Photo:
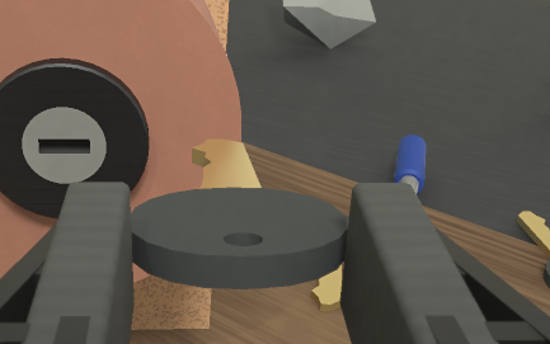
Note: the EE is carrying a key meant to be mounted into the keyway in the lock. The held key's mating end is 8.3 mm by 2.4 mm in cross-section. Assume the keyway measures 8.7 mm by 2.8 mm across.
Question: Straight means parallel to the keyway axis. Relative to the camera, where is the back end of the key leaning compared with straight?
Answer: Toward the camera
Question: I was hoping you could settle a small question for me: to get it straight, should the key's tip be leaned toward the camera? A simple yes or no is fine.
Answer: Yes
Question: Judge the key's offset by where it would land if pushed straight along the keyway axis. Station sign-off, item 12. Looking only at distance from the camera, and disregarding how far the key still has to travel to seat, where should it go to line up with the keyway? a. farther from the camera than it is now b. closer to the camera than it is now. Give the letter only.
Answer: a
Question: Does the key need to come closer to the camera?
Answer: No.
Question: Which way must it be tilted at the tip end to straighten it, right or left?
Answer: left
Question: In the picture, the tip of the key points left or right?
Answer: right
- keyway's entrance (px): [64, 146]
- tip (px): [214, 146]
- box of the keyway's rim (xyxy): [38, 138, 90, 153]
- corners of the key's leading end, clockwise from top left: [207, 139], [222, 138], [222, 153], [207, 153]
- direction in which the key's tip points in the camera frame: [-0.06, -0.31, 0.95]
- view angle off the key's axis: 13°
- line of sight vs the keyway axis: 24°
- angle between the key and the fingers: 11°
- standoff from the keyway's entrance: 12 mm
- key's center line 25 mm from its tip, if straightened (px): [234, 222]
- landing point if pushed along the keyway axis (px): [207, 117]
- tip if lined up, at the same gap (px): [59, 177]
